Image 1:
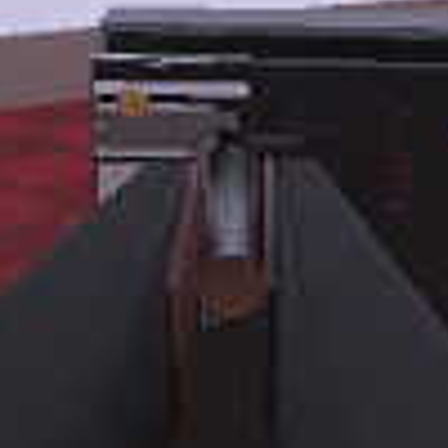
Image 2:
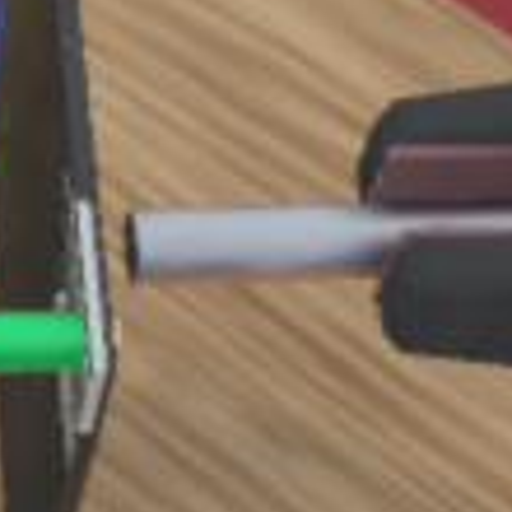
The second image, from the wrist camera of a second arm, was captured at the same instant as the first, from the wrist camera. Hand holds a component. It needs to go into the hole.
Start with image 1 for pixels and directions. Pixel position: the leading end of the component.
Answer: (230, 169)

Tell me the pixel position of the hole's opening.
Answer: (220, 158)

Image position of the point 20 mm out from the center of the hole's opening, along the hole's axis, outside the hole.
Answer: (213, 206)

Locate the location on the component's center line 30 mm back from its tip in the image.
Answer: (231, 257)

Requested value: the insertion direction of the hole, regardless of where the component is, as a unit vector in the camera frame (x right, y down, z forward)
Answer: [0.00, -0.34, 0.94]

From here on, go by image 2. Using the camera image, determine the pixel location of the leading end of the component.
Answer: (130, 248)

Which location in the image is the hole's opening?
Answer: (83, 263)

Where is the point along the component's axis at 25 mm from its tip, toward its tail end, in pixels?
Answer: (395, 239)

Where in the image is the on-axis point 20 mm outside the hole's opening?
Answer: (299, 260)

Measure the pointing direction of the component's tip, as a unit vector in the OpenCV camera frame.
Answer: [-1.00, 0.02, -0.09]

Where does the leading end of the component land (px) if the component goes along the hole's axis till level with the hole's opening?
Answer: (81, 248)

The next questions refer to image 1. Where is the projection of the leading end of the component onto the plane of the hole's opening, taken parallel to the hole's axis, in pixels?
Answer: (231, 159)

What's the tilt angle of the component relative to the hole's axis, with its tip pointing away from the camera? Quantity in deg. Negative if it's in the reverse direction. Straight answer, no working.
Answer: -1

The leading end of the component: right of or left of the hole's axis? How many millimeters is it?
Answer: right, 1.6 mm

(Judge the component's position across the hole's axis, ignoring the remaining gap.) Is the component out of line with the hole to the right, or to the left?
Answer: right

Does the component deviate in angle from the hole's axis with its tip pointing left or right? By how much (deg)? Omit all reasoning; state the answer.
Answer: left, 2°
